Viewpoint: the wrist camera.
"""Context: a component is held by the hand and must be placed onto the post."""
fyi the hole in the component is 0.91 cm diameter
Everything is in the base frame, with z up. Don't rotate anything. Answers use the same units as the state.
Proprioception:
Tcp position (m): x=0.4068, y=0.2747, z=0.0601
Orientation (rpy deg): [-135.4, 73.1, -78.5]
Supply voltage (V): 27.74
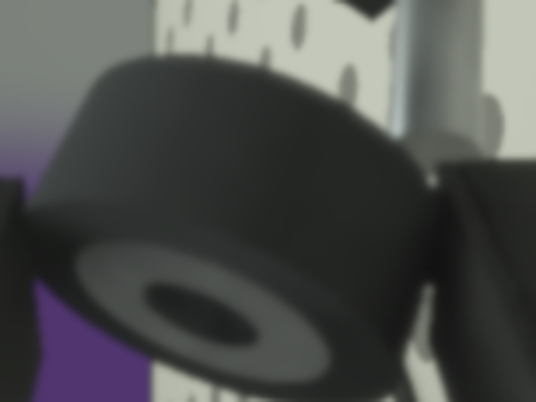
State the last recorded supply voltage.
27.74 V
